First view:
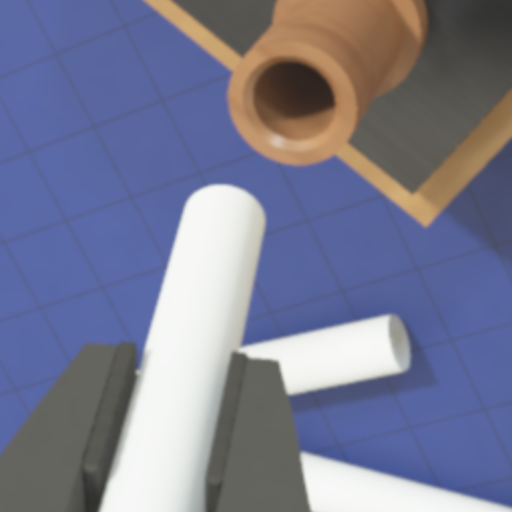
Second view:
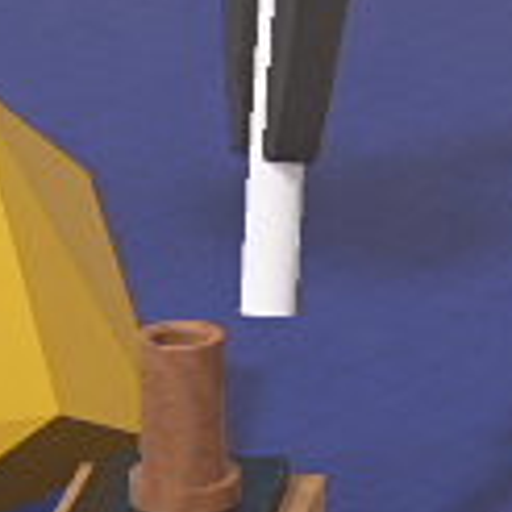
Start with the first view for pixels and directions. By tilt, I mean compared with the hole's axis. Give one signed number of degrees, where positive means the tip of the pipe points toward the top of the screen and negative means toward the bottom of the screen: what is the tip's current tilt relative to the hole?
10
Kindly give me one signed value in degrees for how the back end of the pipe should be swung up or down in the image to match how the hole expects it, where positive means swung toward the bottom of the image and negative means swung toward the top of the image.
-10°
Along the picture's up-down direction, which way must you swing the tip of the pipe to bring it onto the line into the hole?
Downward
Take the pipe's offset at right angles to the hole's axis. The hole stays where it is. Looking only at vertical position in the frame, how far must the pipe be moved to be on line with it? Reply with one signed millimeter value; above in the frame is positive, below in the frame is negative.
+12.3 mm
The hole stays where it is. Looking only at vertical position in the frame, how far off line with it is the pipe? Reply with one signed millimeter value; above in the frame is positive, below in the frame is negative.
-12.3 mm
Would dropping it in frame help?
No
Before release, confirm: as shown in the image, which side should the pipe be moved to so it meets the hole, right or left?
Right
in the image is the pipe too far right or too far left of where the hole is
too far left
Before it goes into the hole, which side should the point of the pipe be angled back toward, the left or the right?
It should be angled back toward the right.
